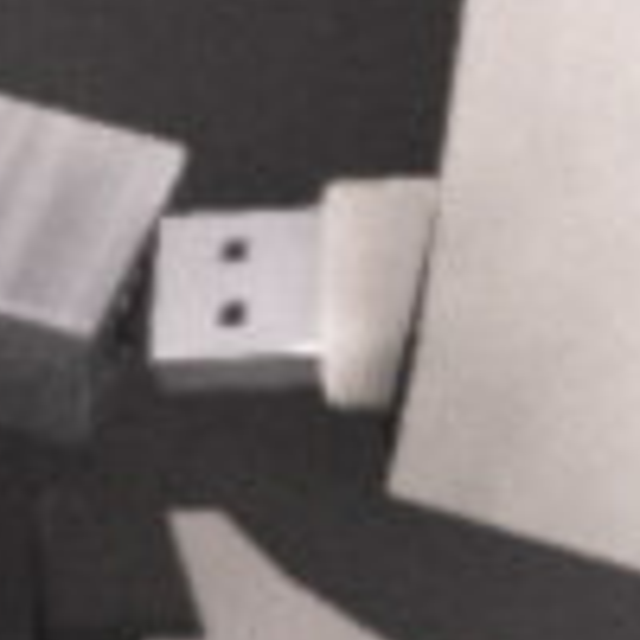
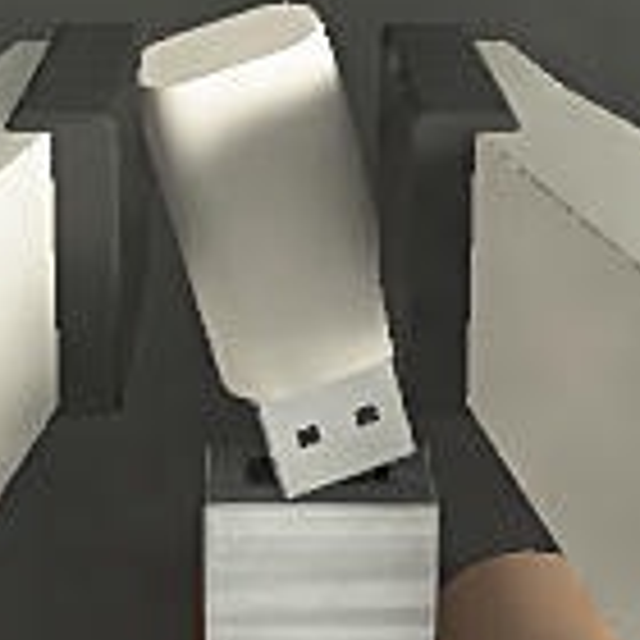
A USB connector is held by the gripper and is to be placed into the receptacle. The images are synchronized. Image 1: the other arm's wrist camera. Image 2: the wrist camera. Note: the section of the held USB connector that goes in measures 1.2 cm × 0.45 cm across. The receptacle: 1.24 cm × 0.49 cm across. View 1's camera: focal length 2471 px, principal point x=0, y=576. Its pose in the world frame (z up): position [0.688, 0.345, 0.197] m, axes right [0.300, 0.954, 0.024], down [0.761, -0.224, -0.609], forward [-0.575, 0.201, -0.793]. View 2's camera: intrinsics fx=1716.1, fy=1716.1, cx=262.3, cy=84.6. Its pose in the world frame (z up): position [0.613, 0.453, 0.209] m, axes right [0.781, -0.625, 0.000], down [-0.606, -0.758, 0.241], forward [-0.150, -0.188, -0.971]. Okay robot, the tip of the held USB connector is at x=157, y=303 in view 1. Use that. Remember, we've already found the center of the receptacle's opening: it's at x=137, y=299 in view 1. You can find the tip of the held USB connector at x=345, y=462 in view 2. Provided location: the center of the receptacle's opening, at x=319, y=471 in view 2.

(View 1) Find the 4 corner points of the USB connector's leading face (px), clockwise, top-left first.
x=157, y=215, x=166, y=251, x=158, y=392, x=148, y=358
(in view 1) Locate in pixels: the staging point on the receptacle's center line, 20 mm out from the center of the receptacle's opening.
x=404, y=377
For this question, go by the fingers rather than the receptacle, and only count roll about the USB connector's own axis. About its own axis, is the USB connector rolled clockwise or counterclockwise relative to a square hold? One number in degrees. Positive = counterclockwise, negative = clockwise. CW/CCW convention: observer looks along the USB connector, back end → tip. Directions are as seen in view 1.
14
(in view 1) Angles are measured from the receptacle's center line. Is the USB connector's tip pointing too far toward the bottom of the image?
Yes
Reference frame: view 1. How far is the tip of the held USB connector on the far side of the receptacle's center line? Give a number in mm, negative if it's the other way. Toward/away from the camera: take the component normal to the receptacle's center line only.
-3.3
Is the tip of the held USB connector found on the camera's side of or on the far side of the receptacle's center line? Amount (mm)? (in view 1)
3.3 mm to the camera's side
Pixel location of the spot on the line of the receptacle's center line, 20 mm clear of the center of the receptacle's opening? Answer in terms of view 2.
x=320, y=259
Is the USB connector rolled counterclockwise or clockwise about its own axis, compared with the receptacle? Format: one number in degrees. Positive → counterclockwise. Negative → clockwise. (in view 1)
13
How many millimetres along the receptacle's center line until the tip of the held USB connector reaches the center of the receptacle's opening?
2.1 mm
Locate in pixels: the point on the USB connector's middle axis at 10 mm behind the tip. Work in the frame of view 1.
x=298, y=297
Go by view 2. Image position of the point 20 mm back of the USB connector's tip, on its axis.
x=291, y=275
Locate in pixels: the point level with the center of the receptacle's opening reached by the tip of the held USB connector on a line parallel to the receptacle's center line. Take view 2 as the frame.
x=344, y=483
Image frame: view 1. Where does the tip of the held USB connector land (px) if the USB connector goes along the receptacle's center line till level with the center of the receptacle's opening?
x=130, y=295
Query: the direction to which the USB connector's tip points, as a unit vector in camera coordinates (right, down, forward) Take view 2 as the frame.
[0.24, 0.87, 0.44]
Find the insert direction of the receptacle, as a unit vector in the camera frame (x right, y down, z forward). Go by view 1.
[-0.93, -0.30, 0.20]
